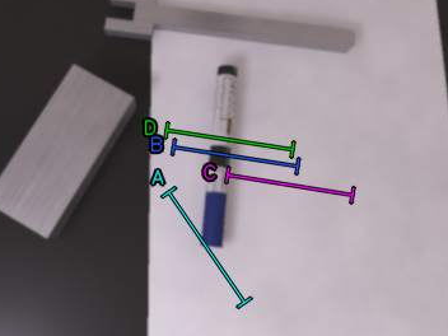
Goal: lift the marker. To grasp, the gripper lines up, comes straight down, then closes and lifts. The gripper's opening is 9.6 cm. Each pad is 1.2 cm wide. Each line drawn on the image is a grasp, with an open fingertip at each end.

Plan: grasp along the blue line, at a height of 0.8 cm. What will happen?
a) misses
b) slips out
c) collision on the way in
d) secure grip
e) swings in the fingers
d
